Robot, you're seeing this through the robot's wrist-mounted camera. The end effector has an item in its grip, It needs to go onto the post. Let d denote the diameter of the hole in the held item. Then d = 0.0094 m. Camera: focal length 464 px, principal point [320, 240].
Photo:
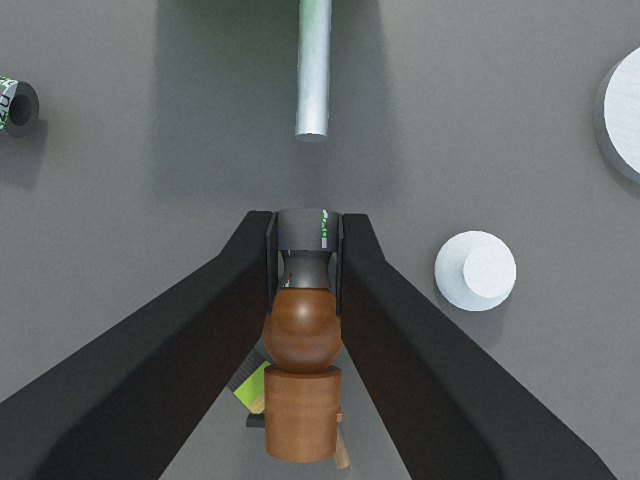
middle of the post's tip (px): [311, 137]
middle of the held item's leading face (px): [307, 211]
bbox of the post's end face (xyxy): [295, 133, 327, 142]
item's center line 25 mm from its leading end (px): [305, 303]
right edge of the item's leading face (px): [337, 212]
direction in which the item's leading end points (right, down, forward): [0.03, -1.00, 0.06]
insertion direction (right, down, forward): [0.03, -1.00, 0.06]
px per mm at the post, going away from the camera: 1.0
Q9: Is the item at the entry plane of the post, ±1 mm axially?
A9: no
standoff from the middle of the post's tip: 19 mm
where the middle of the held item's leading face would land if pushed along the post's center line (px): [310, 141]
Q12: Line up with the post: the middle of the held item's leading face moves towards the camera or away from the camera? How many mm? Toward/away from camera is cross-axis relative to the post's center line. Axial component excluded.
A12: 4 mm towards
